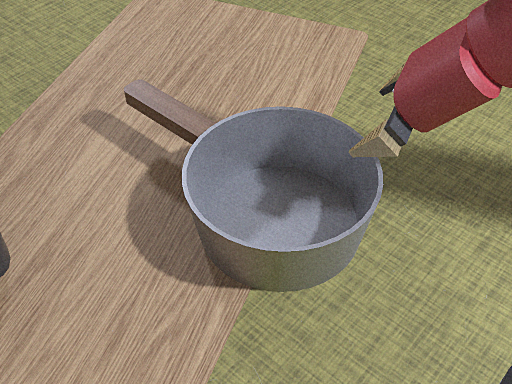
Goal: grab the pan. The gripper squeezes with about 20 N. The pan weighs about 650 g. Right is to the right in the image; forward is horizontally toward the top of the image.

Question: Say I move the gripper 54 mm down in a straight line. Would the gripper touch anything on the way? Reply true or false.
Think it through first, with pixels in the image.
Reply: Path of the gripper's tip: (367, 121) to (359, 169)
Height above the table: 82 mm to 28 mm
After 35 mm, a finger hits the pan at (377, 178).
Answer: true
